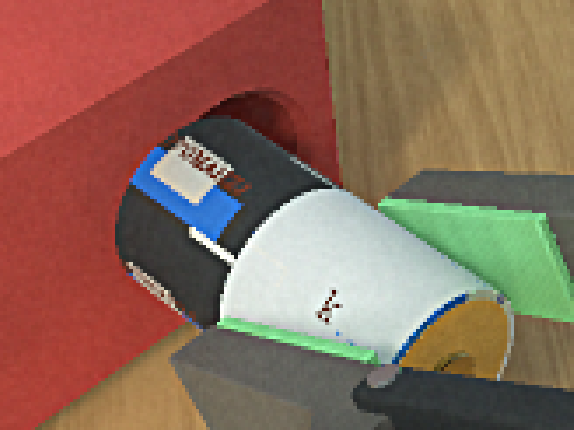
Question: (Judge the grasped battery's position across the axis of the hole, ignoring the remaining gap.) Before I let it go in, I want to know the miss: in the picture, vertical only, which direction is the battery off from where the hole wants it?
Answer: Down
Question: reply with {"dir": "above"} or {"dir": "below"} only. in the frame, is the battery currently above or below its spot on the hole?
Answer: {"dir": "below"}
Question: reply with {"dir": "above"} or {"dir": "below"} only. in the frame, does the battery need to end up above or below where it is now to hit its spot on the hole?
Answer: {"dir": "above"}
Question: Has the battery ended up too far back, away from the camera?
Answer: No
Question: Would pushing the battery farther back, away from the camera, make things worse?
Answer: No
